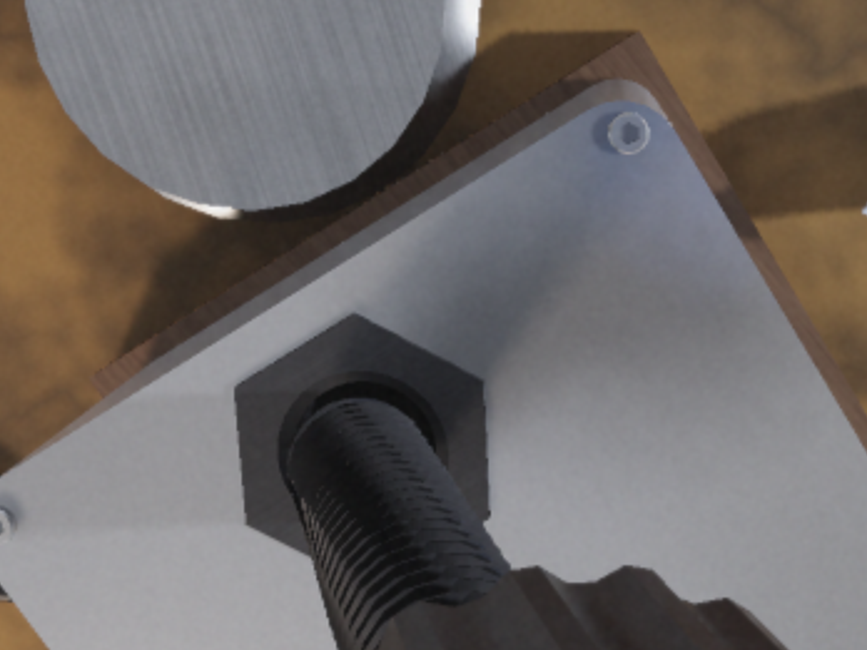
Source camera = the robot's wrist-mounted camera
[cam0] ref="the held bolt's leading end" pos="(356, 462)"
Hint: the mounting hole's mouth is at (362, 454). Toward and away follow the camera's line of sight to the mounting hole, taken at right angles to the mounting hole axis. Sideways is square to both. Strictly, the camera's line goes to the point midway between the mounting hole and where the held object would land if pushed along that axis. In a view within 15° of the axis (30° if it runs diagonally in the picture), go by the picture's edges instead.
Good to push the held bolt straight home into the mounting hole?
Not yet. Swing the held bolt's rear end 14.5° left and 8.6° to the far side, pivoting on its tip. Then slide it straight in.
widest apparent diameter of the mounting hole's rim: 144 px
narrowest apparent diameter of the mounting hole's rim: 135 px
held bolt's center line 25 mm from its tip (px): (382, 518)
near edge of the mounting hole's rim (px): (396, 394)
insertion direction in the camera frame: [0.01, -0.24, 0.97]
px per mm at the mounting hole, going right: 7.0
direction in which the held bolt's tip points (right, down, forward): [-0.28, -0.23, 0.93]
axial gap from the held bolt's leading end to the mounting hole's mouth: 4.3 mm
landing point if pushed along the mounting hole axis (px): (361, 453)
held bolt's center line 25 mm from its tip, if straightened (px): (323, 521)
